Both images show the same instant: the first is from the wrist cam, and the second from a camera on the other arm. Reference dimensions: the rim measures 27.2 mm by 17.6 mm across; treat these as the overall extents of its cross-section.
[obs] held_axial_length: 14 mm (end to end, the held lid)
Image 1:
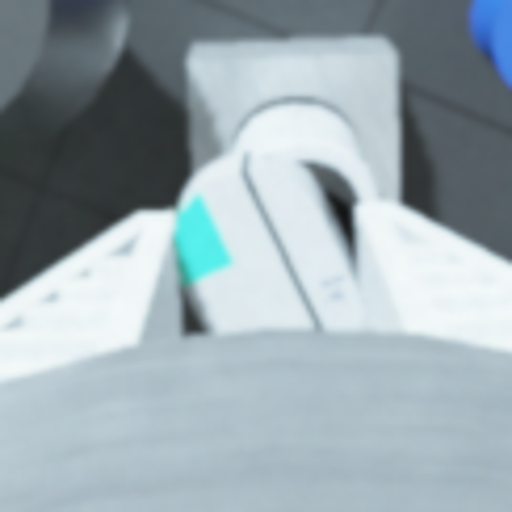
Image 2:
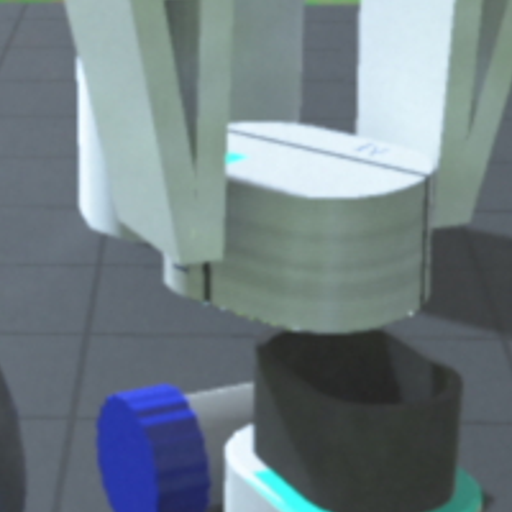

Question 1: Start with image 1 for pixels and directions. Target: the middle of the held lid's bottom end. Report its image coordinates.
(269, 254)
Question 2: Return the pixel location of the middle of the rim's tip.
(308, 268)
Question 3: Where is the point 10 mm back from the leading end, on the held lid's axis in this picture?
(268, 273)
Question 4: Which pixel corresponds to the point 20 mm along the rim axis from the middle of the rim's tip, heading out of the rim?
(315, 309)
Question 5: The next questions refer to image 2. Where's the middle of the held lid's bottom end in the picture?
(293, 287)
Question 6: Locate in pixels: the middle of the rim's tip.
(356, 361)
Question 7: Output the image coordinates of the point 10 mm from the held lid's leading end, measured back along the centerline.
(294, 198)
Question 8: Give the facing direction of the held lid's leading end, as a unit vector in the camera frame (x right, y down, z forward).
[0.03, 0.88, 0.47]
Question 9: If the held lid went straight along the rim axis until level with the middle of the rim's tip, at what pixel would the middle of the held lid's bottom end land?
(291, 355)
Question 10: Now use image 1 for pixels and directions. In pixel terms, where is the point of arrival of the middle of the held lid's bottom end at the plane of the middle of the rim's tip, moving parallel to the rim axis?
(269, 239)
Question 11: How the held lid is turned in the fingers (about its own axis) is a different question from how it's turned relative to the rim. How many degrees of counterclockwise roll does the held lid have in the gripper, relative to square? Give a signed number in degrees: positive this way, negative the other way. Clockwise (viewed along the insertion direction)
+23
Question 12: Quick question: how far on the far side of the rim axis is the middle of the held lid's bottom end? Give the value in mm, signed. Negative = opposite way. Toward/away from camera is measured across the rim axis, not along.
-5
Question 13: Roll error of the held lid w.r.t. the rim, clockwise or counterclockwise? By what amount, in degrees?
counterclockwise, 23°
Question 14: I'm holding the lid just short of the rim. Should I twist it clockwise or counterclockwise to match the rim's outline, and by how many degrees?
Clockwise, 23 degrees.
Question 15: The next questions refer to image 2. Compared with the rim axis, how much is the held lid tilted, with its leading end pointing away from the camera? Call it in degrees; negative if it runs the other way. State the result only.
+1
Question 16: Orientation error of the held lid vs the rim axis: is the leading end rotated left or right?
right
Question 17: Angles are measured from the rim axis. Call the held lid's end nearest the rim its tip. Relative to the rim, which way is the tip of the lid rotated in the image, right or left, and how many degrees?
Right, 2 degrees
